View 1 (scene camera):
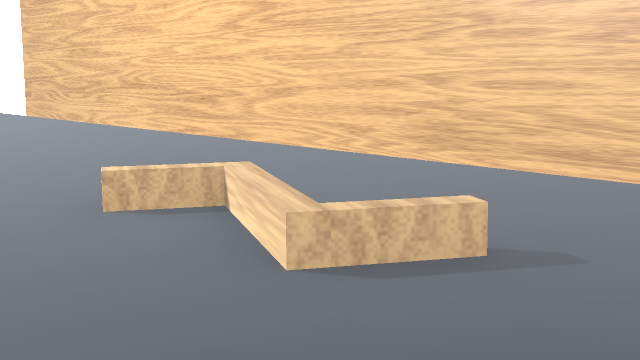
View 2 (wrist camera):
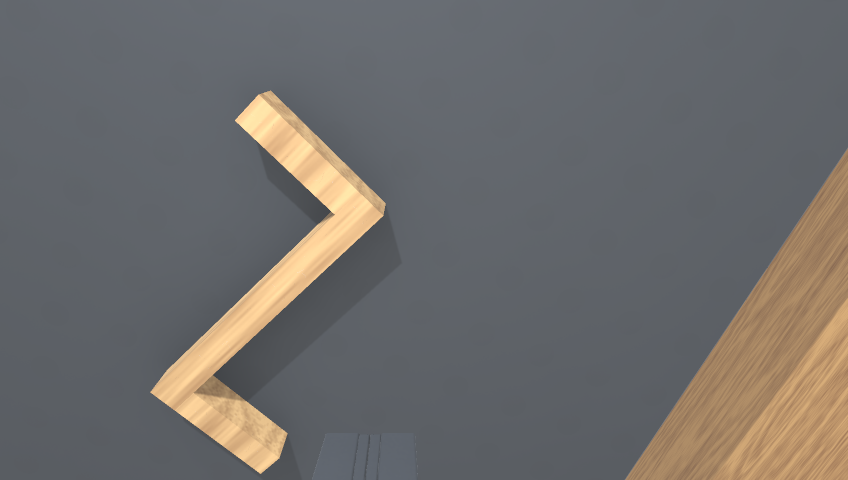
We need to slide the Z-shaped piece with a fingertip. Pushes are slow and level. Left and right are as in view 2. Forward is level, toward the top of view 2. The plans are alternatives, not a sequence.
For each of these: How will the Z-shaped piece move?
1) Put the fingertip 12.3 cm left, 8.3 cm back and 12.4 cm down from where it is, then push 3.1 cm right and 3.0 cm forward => It slides along with almost no turn.
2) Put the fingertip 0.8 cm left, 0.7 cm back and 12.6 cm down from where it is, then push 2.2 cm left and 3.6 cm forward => It slides, and turns counterclockwise by about 20° (seen from above).
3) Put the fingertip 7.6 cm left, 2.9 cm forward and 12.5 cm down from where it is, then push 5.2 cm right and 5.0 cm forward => It slides, and turns clockwise by about 15° (seen from above).
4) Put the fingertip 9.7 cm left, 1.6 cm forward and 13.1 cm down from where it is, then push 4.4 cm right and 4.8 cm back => It slides along with almost no turn.
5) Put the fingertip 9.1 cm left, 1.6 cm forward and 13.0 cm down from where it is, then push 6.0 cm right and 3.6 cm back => It slides, and turns clockwise by about 20° (seen from above).
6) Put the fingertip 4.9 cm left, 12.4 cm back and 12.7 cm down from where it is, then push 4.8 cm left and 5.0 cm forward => It slides, and turns clockwise by about 25° (seen from above).
